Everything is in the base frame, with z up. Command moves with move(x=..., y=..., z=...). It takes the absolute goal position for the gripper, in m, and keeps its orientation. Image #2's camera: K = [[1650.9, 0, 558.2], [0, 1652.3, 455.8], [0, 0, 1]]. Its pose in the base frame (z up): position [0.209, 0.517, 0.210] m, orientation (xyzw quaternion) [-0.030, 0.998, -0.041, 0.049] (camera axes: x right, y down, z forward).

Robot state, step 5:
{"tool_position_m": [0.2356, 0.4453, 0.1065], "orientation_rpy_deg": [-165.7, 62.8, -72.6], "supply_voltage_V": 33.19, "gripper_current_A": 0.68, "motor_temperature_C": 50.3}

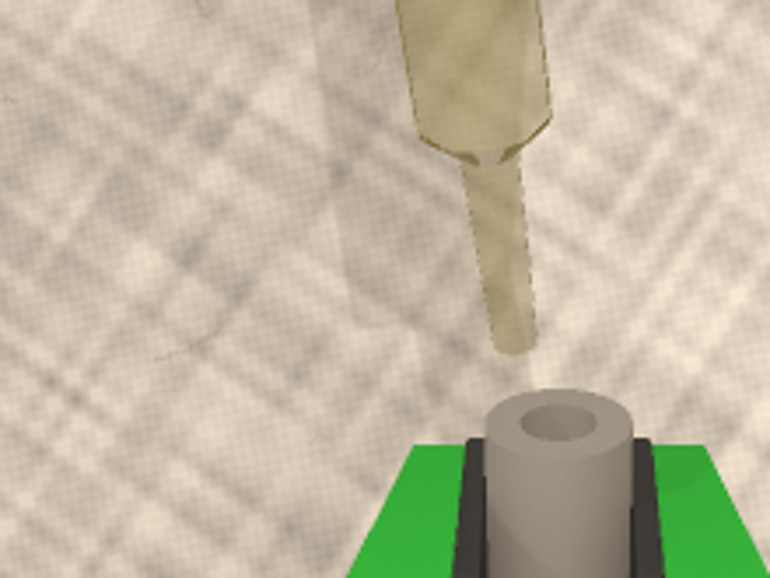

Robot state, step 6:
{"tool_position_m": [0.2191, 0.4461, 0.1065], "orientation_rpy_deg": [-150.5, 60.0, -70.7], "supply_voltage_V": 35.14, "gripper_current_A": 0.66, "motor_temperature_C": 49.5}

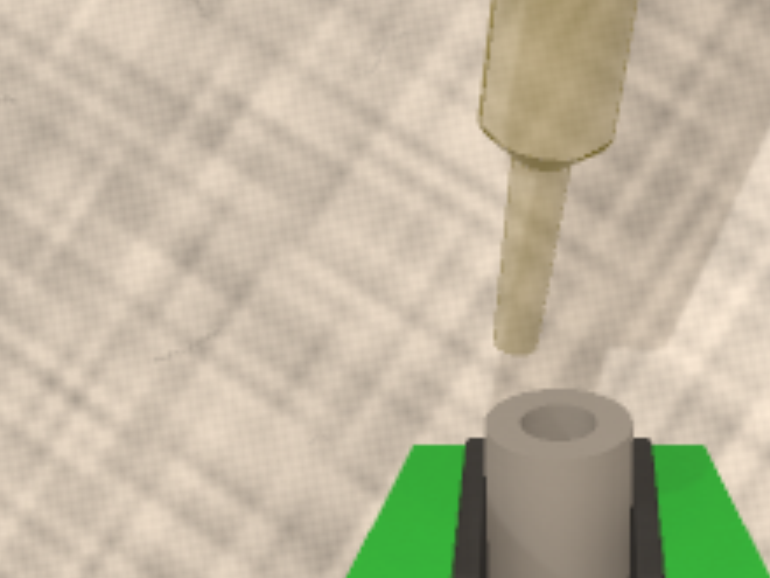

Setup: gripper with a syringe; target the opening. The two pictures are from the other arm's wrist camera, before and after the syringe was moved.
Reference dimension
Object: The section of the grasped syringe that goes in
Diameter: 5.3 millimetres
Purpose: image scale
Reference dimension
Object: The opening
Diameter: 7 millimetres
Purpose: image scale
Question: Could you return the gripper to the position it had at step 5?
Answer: move(x=0.2356, y=0.4453, z=0.1065)
